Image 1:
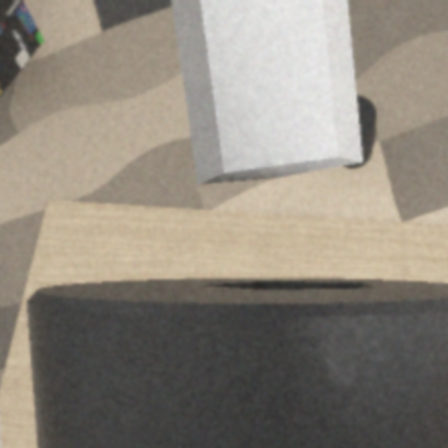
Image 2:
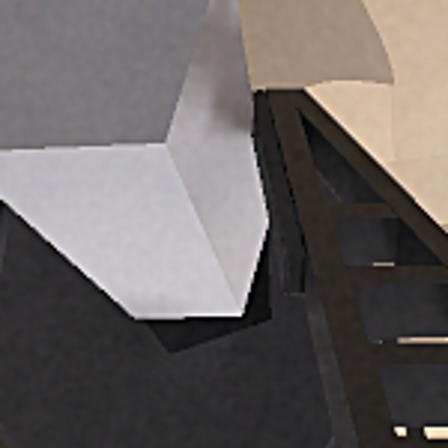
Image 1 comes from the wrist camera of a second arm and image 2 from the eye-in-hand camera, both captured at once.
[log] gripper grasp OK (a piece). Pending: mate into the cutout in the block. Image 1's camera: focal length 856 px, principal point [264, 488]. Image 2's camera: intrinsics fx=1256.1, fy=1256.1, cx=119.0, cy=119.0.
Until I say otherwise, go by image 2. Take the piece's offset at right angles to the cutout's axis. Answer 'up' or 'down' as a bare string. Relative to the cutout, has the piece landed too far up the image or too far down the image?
up
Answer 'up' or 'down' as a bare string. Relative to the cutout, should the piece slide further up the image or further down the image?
down
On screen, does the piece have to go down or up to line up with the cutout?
Down
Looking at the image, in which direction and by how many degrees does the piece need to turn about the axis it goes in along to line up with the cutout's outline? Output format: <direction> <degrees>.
counterclockwise 18
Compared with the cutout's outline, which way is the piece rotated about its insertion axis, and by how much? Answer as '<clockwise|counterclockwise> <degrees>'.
clockwise 18
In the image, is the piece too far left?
Yes
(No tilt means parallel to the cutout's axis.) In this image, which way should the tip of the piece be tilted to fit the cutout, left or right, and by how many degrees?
Left, 7 degrees
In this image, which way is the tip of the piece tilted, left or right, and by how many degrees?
Right, 7 degrees
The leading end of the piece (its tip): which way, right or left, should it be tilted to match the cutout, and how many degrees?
Left, 7°
